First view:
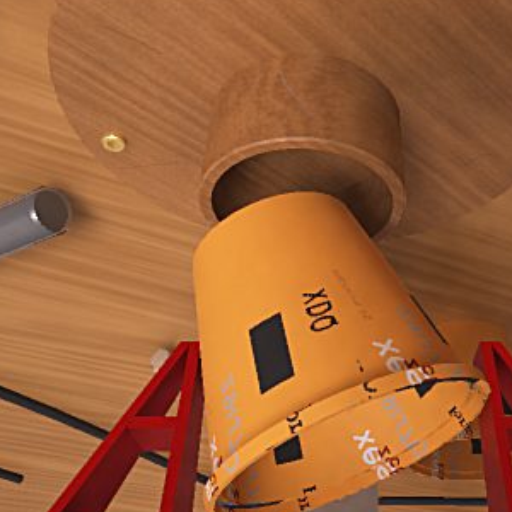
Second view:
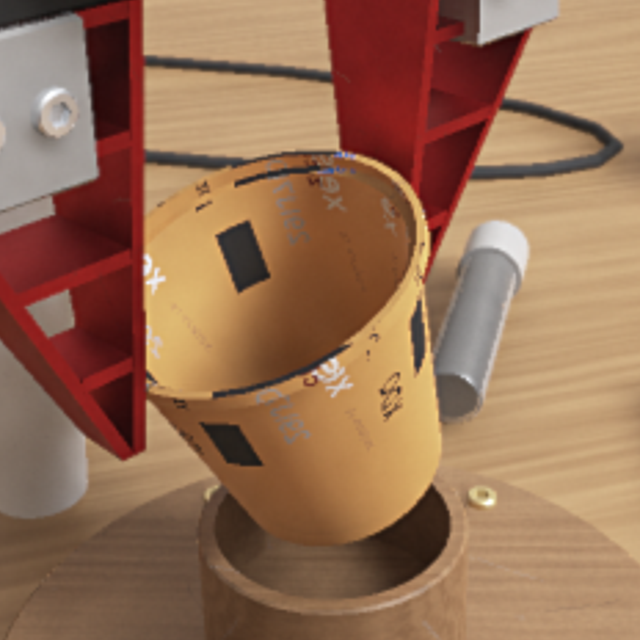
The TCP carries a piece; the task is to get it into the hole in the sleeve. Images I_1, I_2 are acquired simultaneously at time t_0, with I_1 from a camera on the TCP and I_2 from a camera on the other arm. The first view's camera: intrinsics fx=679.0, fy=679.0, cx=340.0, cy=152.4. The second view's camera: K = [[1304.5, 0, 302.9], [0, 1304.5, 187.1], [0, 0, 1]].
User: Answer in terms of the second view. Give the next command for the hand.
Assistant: Swing the piece's back end 15° right and 15° away from the camera, pivoting on its leading end. Shift the piece 1 mm left and 6 mm towards the camera. Then guide it straight in.
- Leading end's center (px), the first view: (274, 246)
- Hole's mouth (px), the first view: (302, 207)
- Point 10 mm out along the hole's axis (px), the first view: (300, 255)
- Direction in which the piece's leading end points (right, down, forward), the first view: [-0.37, -0.72, 0.59]
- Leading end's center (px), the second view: (339, 457)
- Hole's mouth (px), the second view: (332, 519)
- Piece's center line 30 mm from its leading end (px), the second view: (272, 308)
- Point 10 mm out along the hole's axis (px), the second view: (330, 458)
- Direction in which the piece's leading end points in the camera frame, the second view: [0.30, 0.75, 0.58]
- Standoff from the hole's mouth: 6 mm
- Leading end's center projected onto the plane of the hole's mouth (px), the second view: (340, 494)
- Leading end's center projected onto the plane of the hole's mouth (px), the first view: (276, 217)
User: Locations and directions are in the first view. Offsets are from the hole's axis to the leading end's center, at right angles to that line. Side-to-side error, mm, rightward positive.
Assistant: -5 mm
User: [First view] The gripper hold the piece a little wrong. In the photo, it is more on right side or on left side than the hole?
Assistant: Left side
